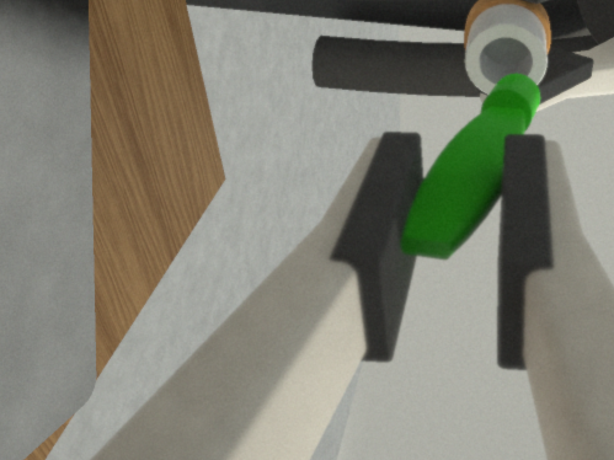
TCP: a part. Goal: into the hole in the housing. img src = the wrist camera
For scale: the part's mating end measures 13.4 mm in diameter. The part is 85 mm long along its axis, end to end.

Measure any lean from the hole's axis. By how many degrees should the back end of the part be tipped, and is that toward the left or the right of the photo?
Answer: 9.7°, toward the right.

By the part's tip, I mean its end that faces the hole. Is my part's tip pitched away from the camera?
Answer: Yes.

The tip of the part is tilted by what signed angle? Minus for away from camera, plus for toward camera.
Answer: -11.9°

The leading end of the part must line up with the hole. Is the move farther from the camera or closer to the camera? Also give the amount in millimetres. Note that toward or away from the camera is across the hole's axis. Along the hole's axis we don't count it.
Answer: 7.3 mm closer

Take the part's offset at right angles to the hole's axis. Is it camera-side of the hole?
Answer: No.

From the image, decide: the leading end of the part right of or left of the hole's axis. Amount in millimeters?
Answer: 3.5 mm right

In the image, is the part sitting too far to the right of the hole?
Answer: Yes

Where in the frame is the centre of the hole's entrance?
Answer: (505, 62)

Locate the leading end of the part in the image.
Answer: (517, 95)

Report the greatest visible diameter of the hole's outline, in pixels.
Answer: 54

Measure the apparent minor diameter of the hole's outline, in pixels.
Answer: 48

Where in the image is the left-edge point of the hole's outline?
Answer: (478, 61)

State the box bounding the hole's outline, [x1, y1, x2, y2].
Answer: [479, 37, 532, 85]

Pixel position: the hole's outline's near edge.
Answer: (506, 37)

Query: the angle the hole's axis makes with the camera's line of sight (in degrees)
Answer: 25.8

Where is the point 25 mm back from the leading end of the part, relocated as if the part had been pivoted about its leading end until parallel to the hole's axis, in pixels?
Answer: (516, 144)

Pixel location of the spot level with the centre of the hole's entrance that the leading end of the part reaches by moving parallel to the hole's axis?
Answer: (517, 85)
